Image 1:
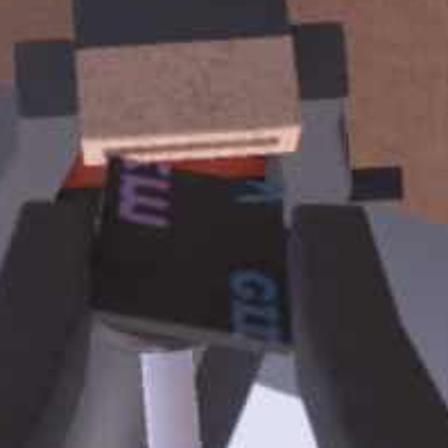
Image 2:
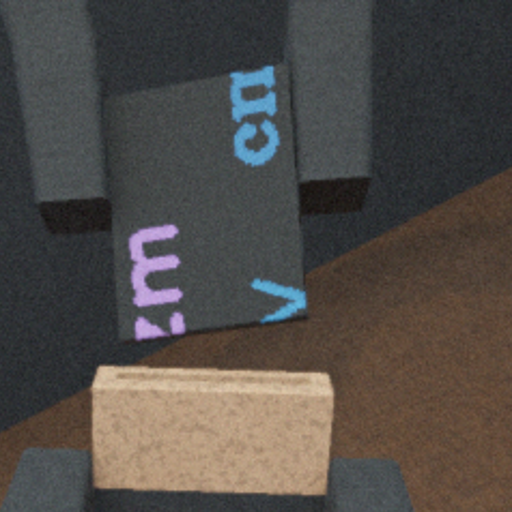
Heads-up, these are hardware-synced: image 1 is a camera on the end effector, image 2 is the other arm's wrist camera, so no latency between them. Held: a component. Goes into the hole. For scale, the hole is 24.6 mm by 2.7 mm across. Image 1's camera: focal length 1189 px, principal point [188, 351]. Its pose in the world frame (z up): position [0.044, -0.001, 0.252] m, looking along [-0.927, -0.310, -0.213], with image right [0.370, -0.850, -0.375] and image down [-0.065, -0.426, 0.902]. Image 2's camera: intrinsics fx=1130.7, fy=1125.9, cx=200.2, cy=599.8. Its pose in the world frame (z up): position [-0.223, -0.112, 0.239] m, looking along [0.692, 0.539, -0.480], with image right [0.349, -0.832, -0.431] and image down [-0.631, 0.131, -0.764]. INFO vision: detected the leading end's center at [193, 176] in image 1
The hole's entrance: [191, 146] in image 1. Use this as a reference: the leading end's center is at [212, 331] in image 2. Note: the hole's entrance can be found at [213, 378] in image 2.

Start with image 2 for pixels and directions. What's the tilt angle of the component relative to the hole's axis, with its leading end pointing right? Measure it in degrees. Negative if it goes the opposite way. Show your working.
Leading end at [212, 331]
30 mm back along its center line: [196, 99]
If it were straight, that would be at [221, 69]
The difference has a component of 24.9 px left
At about 8.33 px/mm, that's 24.9 / 8.33 = 3.0 mm
Its rear end leans asin(3.0 / 30) = 6° that way, so its leading end points right
Answer: 6

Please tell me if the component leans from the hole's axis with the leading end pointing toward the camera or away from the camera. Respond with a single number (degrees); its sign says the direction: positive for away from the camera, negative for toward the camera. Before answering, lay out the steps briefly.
If it were straight, the component would be seen about 74° from end-on
It's seen about 106° from end-on
Its rear end leans 106 - 74 = 32° away from the camera, so its leading end points toward the camera
Answer: -32

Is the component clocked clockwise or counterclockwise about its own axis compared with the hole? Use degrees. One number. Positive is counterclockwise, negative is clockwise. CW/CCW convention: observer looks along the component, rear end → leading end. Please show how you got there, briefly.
Across its leading end, its midline runs from [122, 343] to [307, 318]
Matched to the hole, that would run from [118, 338] to [308, 323]
So it's rolled about 12° clockwise
Answer: -12

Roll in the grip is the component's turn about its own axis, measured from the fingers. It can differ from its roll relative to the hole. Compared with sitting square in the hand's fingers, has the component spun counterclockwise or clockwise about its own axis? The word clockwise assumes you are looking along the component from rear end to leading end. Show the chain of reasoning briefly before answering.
Across its leading end, its midline runs from [122, 343] to [307, 318]
Square in the fingers, that would run from [118, 338] to [308, 323]
So it's rolled about 12° clockwise
Answer: Clockwise

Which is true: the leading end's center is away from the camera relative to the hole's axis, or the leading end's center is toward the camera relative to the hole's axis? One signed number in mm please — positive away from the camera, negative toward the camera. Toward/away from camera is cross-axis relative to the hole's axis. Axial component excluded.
2.3

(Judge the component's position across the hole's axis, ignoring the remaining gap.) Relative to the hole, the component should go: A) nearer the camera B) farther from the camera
A
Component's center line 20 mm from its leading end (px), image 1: [192, 268]
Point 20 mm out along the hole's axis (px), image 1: [204, 283]
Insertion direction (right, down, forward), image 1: [-0.09, -0.96, 0.27]
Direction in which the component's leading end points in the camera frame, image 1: [0.01, -0.67, 0.74]
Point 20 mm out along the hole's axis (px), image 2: [218, 214]
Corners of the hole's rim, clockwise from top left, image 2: [117, 372], [309, 378], [311, 385], [115, 378]
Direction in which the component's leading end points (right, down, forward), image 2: [0.07, 1.00, -0.04]
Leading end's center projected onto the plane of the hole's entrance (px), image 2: [211, 373]
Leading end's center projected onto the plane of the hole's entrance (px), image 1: [190, 139]
